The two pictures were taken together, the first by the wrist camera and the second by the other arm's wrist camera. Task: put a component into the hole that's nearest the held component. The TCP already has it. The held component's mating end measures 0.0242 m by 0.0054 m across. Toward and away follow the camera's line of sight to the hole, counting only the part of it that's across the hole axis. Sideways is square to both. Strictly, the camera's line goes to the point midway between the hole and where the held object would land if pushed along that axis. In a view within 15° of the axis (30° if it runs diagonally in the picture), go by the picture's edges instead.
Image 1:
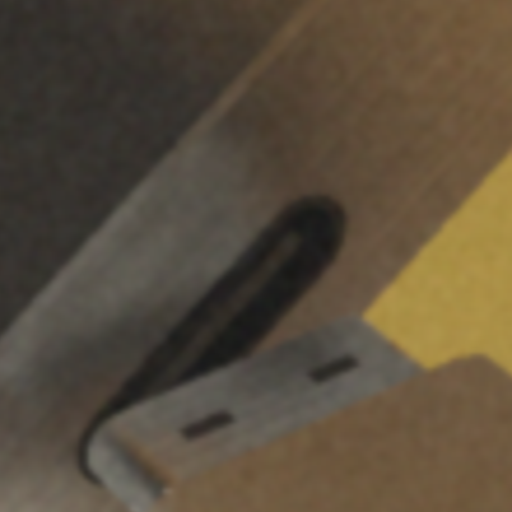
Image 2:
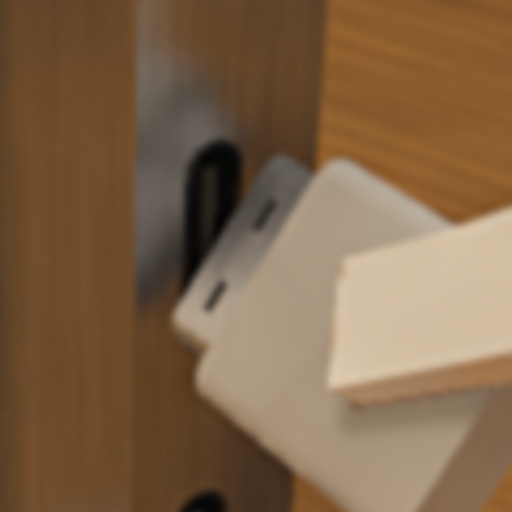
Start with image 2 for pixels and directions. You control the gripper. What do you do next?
Turn the component 36° anticlockwise, as seen from its back end. Shift the component 1 mm toward the bottom of the picture and 1 mm away from the viewer. Then slide it straight in.
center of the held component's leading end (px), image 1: [231, 392]
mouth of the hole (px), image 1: [213, 341]
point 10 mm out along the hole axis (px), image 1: [293, 413]
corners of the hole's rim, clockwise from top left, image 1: [308, 193], [346, 234], [119, 485], [75, 450]
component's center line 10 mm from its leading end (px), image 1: [316, 467]
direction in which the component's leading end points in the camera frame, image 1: [-0.58, -0.48, 0.66]
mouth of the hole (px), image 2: [211, 249]
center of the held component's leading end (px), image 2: [233, 249]
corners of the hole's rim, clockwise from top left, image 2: [192, 154], [236, 144], [228, 338], [186, 349]
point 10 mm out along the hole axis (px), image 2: [258, 281]
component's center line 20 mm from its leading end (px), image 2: [331, 319]
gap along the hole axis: 5 mm
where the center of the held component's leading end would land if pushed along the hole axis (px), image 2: [211, 234]
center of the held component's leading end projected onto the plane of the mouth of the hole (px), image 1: [195, 359]

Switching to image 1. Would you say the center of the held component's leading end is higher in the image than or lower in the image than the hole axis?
lower

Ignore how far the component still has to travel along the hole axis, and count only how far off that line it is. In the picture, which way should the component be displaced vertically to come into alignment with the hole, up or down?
Up
